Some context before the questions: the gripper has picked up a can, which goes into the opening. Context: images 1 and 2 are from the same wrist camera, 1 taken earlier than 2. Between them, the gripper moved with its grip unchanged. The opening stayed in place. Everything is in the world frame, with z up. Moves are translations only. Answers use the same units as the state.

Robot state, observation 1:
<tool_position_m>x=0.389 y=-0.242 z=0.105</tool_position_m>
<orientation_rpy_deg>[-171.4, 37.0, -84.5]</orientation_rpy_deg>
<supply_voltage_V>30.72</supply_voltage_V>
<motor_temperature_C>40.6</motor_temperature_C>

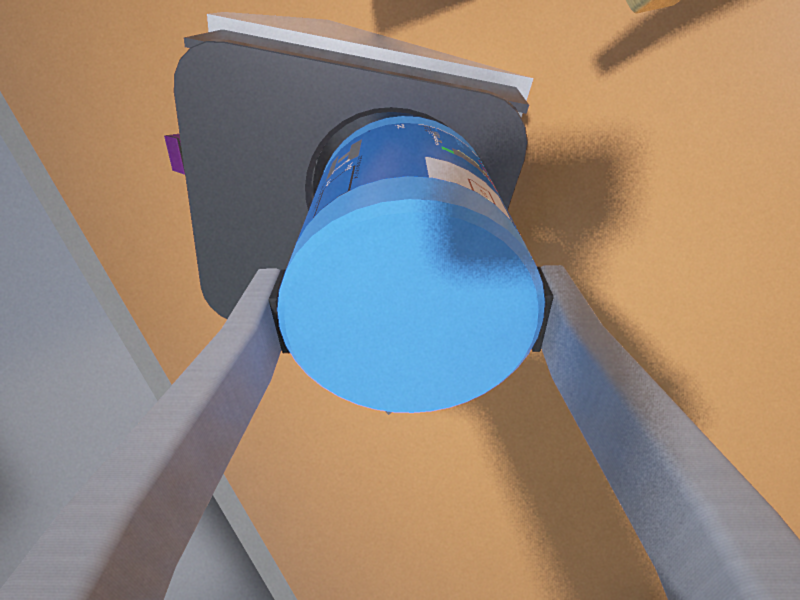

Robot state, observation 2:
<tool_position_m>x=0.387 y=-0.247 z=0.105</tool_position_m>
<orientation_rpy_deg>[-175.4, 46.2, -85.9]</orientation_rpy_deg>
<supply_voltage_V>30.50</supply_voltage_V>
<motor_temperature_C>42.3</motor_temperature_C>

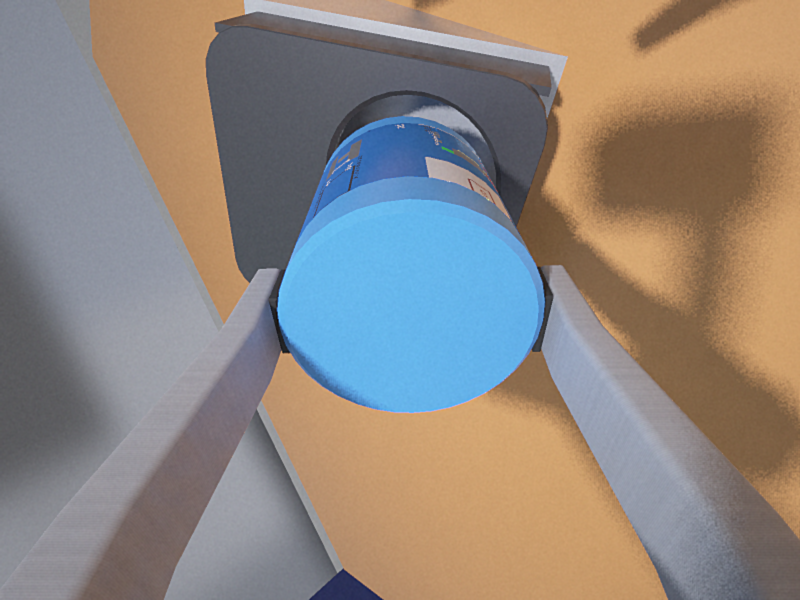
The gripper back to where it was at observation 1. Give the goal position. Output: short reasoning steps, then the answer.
Now at x=0.387 y=-0.247 z=0.105
Move by x=0.002 y=0.005 z=0.000
x: 0.387 + 0.002 = 0.389
y: -0.247 + 0.005 = -0.242
z: 0.105 + 0.000 = 0.105
So: x=0.389 y=-0.242 z=0.105
